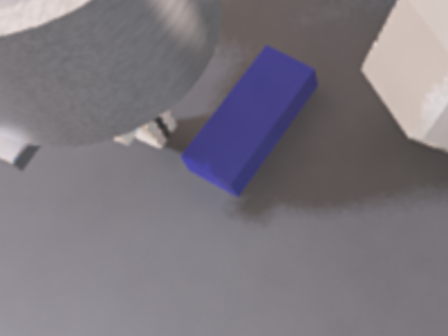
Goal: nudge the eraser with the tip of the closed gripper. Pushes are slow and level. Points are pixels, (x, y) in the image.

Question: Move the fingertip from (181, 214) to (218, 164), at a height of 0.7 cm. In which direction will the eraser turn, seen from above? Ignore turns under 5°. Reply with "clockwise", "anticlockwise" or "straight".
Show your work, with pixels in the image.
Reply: In the image, it goes mostly up.
The center of mass is at (252, 119).
The push's line passes through the center of mass.
Pushing up, through the center of mass, slides it with almost no turn.
Answer: straight
